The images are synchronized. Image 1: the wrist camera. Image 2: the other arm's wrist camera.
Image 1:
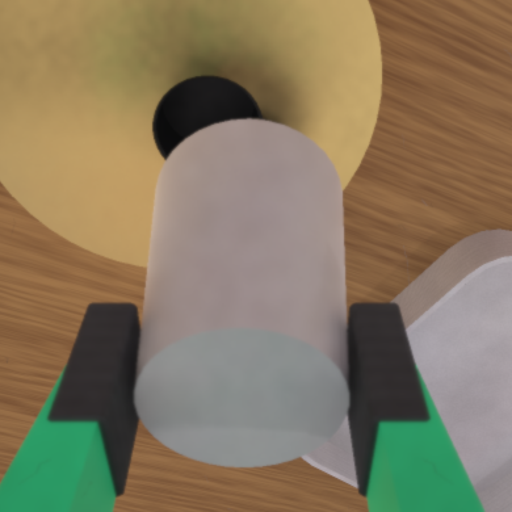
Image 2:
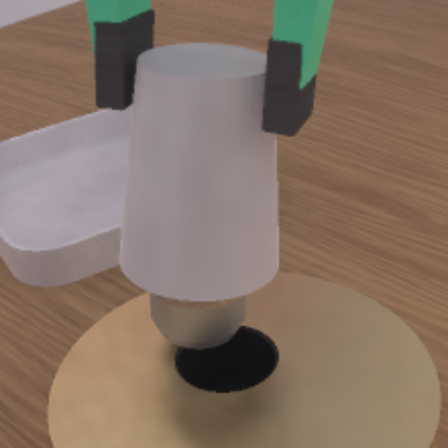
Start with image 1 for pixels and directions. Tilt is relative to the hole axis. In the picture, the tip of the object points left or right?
right
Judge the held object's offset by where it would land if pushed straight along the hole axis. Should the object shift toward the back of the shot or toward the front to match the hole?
Toward the front
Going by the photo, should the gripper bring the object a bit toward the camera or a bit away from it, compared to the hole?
A bit toward the camera, 7.5 mm.
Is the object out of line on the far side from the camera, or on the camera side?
On the far side from the camera, 7.5 mm.
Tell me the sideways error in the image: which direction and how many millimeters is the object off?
Right, 11.2 mm
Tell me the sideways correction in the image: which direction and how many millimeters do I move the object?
Left, 11.2 mm
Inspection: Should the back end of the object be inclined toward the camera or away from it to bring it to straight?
The back end should be inclined 4° toward the camera.
